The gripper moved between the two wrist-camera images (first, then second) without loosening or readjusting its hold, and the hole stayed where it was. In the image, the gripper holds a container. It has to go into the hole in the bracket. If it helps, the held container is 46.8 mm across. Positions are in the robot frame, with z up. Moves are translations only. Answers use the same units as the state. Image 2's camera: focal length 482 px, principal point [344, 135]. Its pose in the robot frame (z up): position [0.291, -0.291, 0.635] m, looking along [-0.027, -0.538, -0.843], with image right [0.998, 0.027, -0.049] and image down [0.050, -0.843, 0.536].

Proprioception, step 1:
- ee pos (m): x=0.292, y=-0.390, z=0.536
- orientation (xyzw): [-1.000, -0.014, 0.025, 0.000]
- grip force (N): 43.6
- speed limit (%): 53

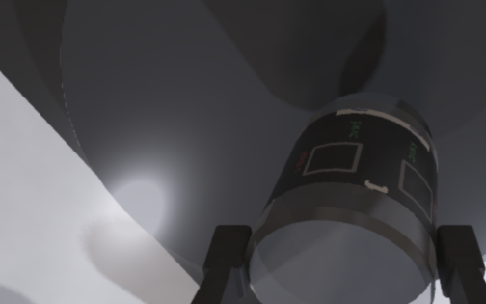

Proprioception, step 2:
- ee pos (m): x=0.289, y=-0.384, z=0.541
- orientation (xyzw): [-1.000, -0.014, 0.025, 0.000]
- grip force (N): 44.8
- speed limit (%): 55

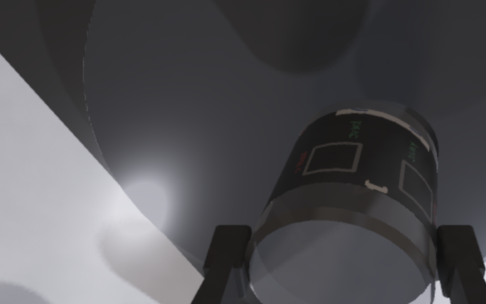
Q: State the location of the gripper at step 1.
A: x=0.292, y=-0.390, z=0.536
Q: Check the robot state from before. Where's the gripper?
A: x=0.289, y=-0.384, z=0.541
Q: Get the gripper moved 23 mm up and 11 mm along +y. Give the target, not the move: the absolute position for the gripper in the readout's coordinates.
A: x=0.289, y=-0.373, z=0.564
